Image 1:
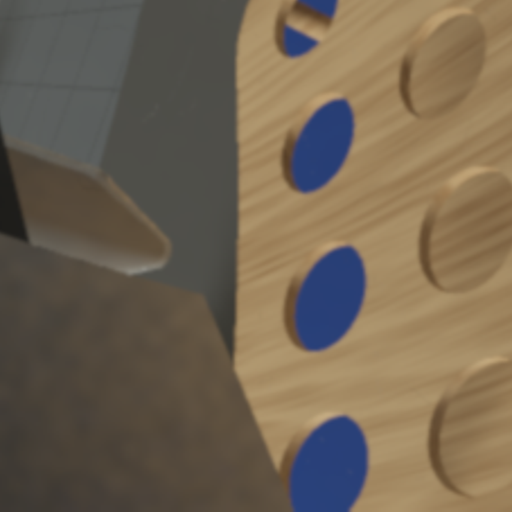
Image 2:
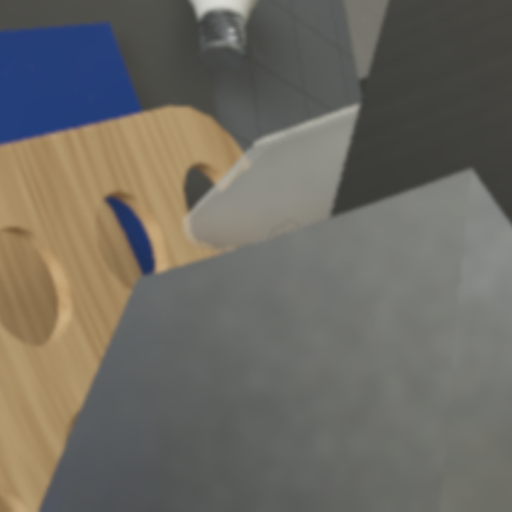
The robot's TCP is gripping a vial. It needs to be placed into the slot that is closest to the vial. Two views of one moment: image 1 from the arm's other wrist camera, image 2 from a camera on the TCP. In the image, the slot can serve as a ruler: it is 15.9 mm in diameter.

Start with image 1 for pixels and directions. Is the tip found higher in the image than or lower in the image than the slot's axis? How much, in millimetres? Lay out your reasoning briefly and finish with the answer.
Tip at x=161, y=252, slot at x=323, y=296
Gap along the axis ≈ 28.8 mm
Pushed straight in, it lands at x=321, y=301
Its miss has a component of 5.4 px toward the bottom of the picture
Scale that way ≈ 7.3 px/mm
Offset = 5.4 / 7.3 = 0.7 mm
=> 0.7 mm lower

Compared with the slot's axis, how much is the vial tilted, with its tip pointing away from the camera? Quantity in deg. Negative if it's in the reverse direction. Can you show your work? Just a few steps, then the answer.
If it were straight, the vial would be seen about 56° from end-on
It's seen about 53° from end-on
Its rear end leans 56 - 53 = 3° nearer to the camera, so its tip points further from the camera
=> 3
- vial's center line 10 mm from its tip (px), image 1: x=96, y=233
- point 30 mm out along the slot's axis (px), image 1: x=155, y=244
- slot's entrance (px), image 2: x=27, y=286
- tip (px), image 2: x=193, y=231
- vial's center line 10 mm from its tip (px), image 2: x=262, y=210
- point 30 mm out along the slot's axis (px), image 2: x=205, y=229
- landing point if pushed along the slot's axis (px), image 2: x=23, y=285
